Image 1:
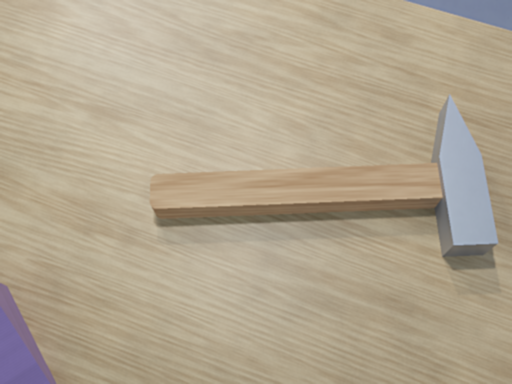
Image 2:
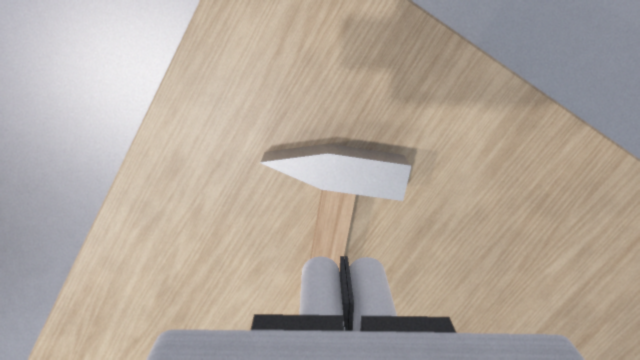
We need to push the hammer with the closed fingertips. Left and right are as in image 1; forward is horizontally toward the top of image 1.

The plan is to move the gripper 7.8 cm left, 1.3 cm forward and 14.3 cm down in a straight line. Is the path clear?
Yes
